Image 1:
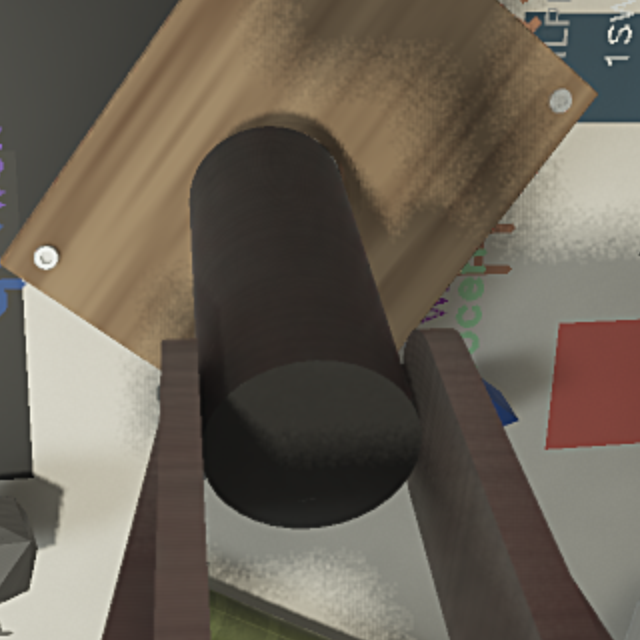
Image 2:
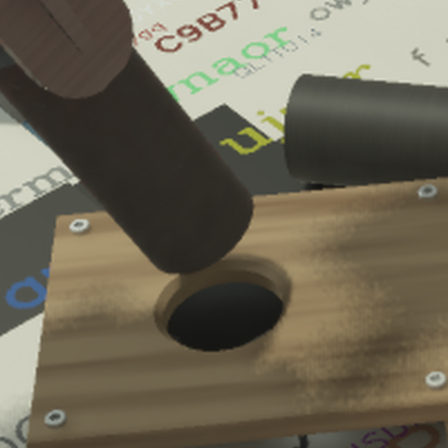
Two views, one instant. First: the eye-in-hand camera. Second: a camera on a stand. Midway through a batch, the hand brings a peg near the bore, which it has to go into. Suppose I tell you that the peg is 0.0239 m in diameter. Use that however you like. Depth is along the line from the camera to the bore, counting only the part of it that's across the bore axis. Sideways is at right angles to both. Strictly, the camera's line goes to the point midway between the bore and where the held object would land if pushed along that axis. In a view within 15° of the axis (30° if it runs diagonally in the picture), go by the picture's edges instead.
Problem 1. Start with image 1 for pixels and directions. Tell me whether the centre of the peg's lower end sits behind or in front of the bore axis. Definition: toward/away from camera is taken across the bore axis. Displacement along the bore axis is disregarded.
In front
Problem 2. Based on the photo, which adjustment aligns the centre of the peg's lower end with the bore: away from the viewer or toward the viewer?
Away
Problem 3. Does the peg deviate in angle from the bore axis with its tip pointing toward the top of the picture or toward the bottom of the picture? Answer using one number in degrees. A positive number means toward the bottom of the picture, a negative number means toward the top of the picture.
-20
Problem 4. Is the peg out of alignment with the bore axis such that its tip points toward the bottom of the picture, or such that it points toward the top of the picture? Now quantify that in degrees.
Up, 20°
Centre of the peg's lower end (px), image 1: x=266, y=199
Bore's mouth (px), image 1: x=284, y=203
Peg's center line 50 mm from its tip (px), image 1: x=301, y=395
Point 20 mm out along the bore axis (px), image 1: x=316, y=222
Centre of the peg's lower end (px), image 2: x=200, y=226
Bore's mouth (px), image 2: x=222, y=304
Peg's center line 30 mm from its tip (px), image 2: x=117, y=127
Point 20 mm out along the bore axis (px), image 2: x=202, y=228
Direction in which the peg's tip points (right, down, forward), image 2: [0.37, 0.54, 0.76]
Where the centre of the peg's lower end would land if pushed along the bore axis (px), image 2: x=214, y=281
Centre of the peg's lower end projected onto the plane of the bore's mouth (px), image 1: x=246, y=187
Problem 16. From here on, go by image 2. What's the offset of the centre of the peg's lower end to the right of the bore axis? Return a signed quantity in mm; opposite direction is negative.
-0.2
